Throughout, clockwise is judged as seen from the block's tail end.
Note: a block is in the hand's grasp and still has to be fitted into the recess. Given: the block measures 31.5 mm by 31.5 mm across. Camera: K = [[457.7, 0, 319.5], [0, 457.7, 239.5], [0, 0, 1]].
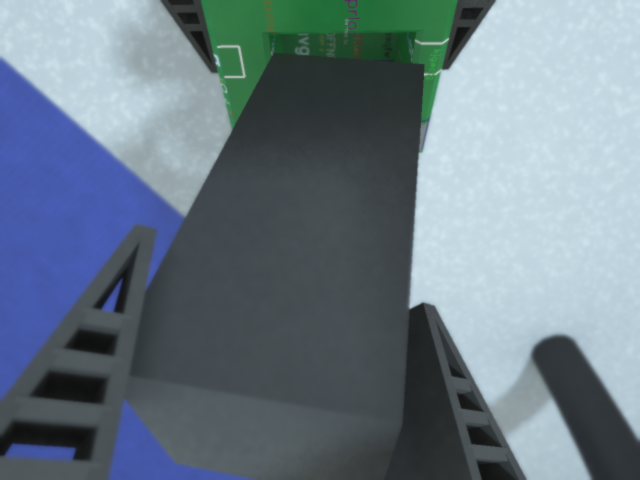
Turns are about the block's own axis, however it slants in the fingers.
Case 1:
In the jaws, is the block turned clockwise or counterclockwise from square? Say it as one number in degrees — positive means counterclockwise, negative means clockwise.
31
